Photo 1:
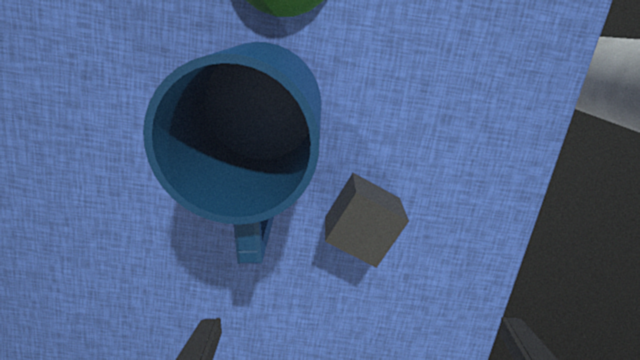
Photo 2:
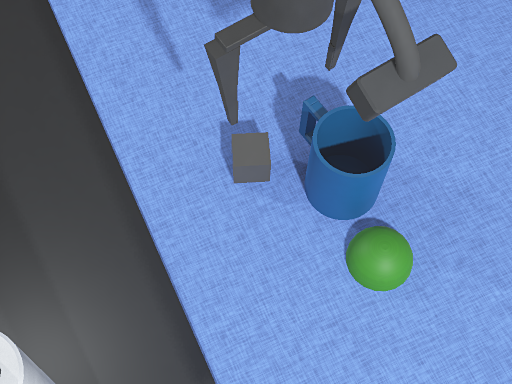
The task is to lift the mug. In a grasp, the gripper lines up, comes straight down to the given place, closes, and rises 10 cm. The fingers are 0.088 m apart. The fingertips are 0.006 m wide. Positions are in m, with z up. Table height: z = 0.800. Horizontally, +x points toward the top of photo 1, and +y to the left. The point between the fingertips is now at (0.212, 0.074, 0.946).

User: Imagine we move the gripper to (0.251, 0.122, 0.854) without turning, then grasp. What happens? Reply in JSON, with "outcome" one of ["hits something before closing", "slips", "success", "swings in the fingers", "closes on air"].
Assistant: {"outcome": "success"}

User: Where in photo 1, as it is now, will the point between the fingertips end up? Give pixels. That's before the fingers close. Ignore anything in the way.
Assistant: (247, 132)

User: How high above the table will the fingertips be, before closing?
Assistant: 0.054 m
